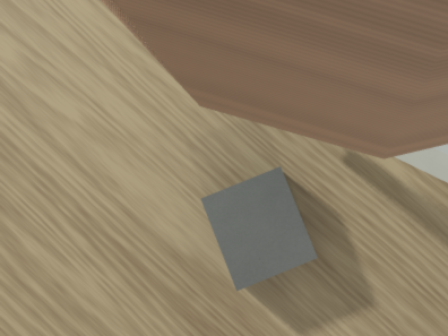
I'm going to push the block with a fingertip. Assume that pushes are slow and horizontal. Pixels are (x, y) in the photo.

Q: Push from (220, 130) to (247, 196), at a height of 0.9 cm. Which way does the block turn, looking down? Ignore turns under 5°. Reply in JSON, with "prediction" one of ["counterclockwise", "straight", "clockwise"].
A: {"prediction": "straight"}
